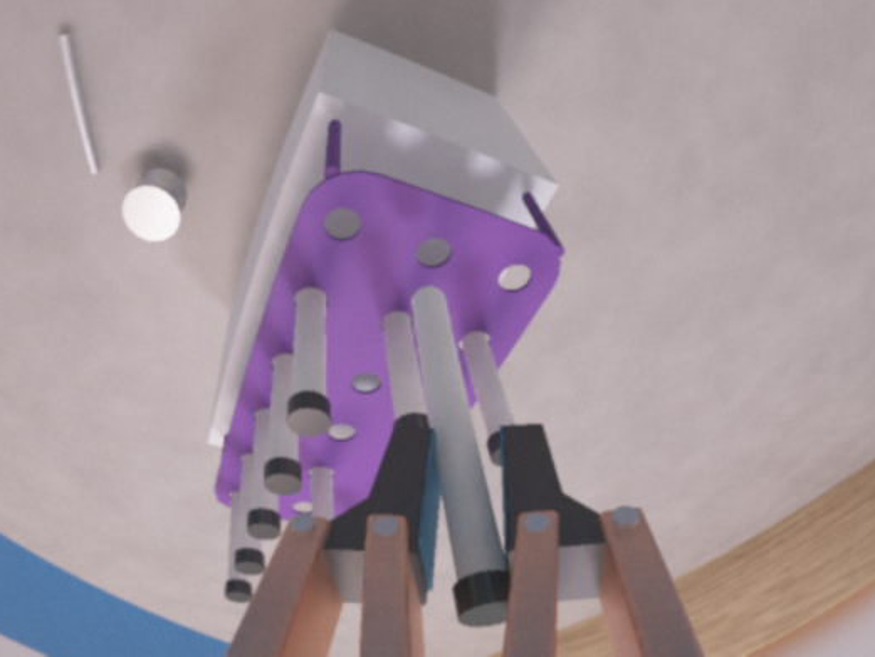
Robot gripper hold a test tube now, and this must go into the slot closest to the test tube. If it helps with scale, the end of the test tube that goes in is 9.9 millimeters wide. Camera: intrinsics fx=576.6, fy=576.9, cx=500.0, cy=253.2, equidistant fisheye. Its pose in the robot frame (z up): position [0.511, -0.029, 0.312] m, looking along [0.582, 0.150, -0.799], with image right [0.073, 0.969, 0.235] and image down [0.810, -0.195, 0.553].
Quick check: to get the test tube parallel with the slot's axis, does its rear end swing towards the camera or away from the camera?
Away
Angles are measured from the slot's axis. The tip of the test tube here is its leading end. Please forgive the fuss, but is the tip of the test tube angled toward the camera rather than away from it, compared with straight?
No
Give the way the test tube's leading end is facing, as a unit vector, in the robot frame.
[0.03, 0.03, -1.00]
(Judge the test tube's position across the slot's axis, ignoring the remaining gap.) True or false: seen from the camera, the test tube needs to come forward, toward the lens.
False
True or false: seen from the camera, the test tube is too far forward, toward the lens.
True
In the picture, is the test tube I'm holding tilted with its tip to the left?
No
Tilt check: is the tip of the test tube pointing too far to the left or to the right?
right
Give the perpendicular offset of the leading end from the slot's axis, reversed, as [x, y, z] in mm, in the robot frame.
[1.6, 5.0, 0.0]
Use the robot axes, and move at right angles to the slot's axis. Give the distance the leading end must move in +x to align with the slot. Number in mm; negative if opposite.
1.6
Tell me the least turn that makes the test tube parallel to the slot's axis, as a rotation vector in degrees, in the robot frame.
[-2, 2, 0]
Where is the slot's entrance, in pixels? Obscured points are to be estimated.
x=433, y=253
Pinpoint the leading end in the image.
x=428, y=298
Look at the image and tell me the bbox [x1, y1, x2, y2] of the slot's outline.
[415, 238, 451, 268]
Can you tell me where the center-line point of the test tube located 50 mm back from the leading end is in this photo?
x=452, y=429
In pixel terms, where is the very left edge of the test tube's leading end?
x=413, y=302
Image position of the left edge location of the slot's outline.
x=416, y=257
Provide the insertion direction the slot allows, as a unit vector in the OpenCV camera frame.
[-0.23, -0.55, 0.80]
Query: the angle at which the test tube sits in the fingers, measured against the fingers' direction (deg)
16.7 deg
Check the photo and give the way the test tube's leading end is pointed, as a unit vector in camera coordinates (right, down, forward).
[-0.20, -0.53, 0.82]
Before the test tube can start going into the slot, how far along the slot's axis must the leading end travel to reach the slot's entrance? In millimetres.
24.5 mm
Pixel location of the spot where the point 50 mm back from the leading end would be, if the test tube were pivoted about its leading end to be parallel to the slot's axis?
x=459, y=432
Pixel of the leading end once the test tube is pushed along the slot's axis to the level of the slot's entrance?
x=418, y=252
